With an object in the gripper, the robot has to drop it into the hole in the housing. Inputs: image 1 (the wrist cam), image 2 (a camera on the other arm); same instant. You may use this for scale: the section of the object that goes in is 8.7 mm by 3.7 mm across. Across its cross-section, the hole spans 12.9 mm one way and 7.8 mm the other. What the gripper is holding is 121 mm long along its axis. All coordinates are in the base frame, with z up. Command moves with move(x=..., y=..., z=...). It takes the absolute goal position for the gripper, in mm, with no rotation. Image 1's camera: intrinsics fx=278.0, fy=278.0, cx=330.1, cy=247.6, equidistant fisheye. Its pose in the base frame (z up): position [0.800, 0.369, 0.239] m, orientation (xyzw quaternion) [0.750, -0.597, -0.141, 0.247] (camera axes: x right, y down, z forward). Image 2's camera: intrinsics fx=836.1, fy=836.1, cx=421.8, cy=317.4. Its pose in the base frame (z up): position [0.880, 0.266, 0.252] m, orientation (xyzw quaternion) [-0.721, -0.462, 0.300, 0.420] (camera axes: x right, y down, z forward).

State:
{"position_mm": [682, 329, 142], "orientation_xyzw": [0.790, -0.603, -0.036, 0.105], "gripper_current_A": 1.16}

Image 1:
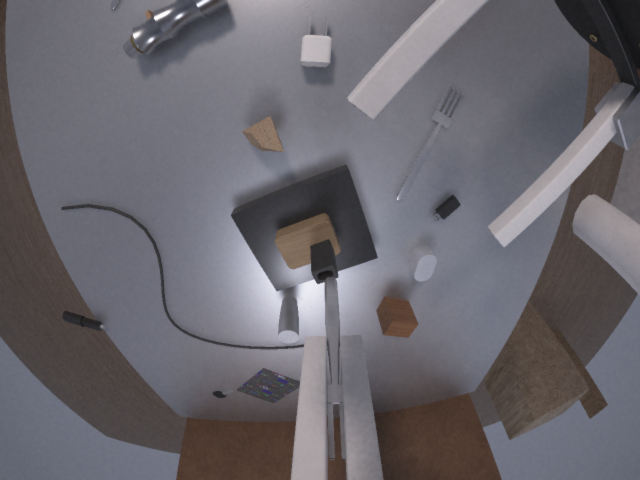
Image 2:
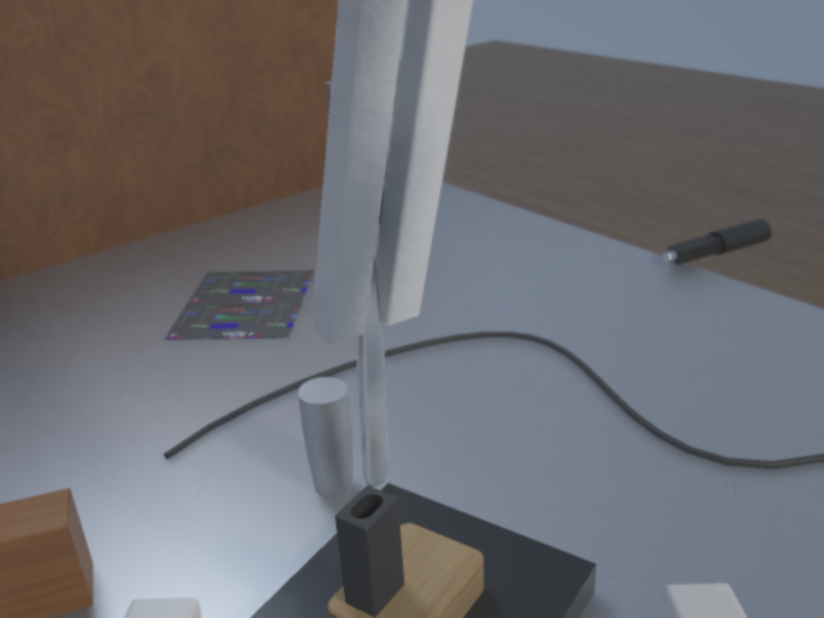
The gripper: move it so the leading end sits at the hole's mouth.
move(x=670, y=329, z=124)
